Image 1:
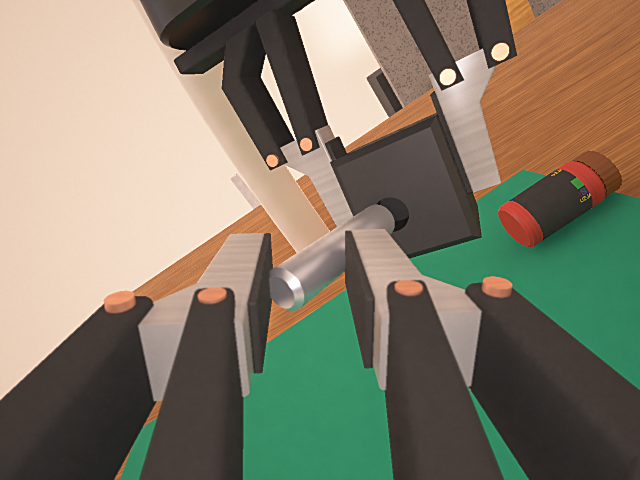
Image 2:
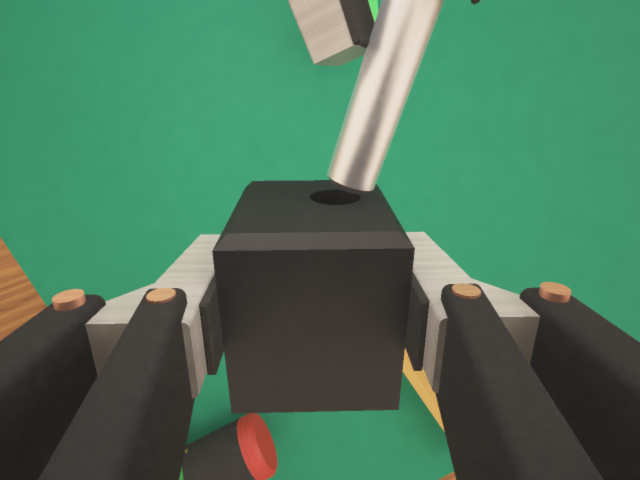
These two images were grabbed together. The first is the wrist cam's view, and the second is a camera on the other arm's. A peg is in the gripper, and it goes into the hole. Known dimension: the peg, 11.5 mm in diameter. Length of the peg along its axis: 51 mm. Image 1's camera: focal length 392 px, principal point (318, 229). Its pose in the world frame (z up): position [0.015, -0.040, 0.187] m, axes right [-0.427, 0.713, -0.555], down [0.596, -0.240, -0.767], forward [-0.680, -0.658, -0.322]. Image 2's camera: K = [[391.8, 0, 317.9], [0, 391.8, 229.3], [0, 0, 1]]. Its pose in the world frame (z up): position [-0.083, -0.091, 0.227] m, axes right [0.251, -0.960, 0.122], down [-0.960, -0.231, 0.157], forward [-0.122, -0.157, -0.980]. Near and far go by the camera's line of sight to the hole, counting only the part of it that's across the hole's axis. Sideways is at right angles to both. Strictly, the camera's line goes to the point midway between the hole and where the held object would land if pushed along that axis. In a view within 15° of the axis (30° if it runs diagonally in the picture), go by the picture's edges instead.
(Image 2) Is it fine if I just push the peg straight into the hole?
No. Tilt the peg's back end 17° to the left, pivoting on its tip. Shift the peg 3 mm to the left. Then slide it straight in.
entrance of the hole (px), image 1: (390, 214)
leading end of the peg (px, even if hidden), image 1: (380, 219)
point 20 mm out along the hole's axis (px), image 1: (379, 234)
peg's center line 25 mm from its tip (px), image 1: (340, 249)
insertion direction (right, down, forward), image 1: [0.33, -0.31, 0.89]
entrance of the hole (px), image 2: (335, 196)
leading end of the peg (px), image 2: (348, 186)
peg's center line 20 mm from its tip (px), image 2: (377, 101)
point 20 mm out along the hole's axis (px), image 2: (336, 108)
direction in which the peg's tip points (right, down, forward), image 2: [-0.29, 0.87, 0.40]
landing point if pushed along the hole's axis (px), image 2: (348, 196)
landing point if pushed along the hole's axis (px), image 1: (382, 217)
